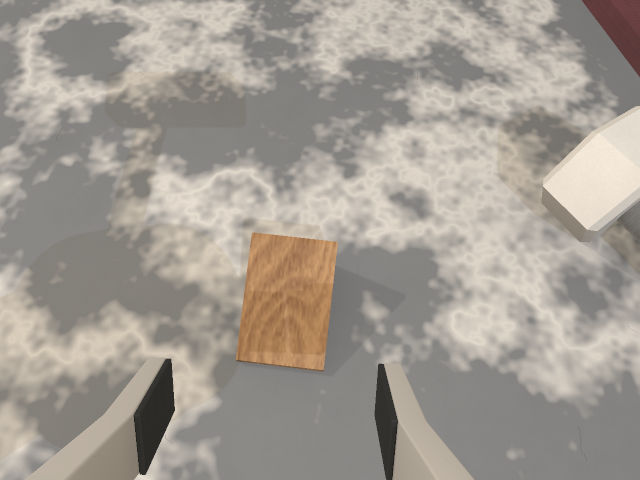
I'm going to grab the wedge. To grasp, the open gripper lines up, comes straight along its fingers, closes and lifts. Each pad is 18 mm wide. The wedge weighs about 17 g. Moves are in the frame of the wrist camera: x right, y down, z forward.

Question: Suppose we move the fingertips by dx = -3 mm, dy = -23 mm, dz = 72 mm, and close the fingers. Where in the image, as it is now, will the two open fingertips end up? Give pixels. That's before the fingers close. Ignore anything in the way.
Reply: (216, 283) and (350, 287)

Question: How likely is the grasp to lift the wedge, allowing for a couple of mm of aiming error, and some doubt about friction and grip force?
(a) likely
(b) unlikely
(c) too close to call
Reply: a
